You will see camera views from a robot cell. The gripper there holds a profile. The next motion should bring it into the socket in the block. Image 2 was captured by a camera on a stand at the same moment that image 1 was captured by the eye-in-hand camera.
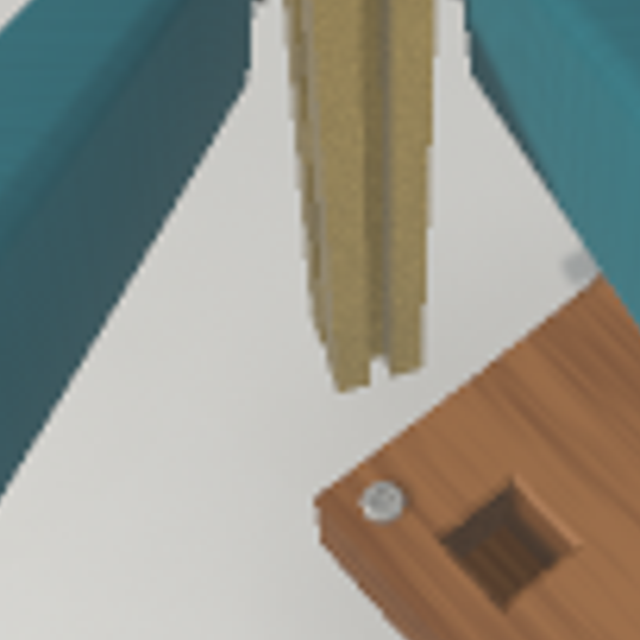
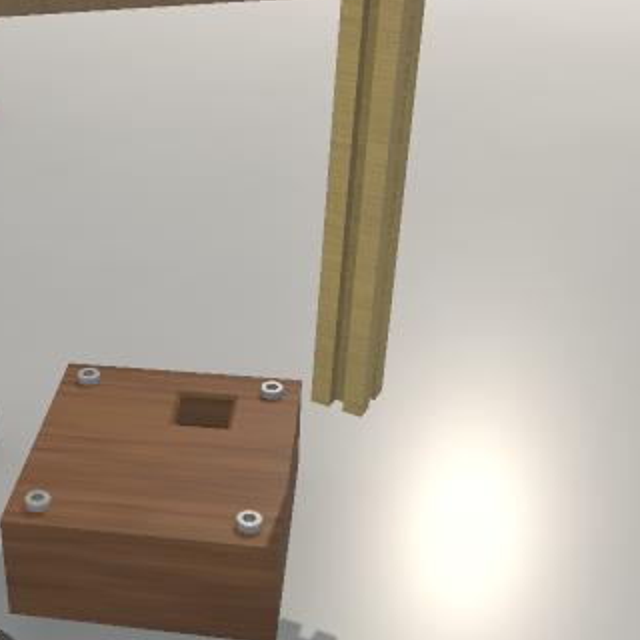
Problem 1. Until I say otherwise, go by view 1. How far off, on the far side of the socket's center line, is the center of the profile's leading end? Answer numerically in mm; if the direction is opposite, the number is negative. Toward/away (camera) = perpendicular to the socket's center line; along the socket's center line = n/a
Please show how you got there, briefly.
View 1: leading end at (366, 343), socket at (508, 541)
View 2: leading end at (346, 395), socket at (203, 409)
Let g be the gap along the axis, d the offset away from view 1's camera, and s the offset to the right in view 1
s ≈ -17.4 mm
In view 1 it looks 19.0 mm out along the axis: 0.26 g + 0.95 d + 0.16 s = 19.0
In view 2 it looks 2.6 mm out along the axis: 0.83 g - 0.44 d - 0.35 s = 2.6
Solving: g = 6.9 mm, d = 21.0 mm
Answer: 21.0
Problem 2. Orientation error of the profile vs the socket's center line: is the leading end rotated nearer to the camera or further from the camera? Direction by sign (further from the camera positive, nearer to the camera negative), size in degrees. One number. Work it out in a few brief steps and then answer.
If it were straight, the profile would be seen about 21° from end-on
It's seen about 23° from end-on
Its top leans 23 - 21 = 2° further from the camera, so its leading end points nearer to the camera
Answer: -2
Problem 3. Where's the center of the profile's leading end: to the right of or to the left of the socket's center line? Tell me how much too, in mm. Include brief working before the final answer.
Leading end at (366, 343), socket at (508, 541)
Gap along the axis ≈ 6.9 mm
Pushed straight in, it lands at (367, 364)
Its miss has a component of 152.8 px to the left
Scale that way ≈ 8.77 px/mm
Offset = 152.8 / 8.77 = 17.4 mm
Answer: Left, 17.4 mm
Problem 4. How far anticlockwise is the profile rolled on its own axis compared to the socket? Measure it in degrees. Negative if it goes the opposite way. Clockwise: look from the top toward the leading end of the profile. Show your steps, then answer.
Across its leading end, its midline runs from (324, 356) to (408, 330)
Matched to the socket, that would run from (331, 368) to (400, 318)
So it's rolled about 21° clockwise
Answer: -21
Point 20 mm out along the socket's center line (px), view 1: (519, 492)
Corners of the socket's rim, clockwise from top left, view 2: (181, 393), (233, 397), (227, 427), (172, 422)
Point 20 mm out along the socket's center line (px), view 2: (203, 320)
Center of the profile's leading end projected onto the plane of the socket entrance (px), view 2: (344, 426)
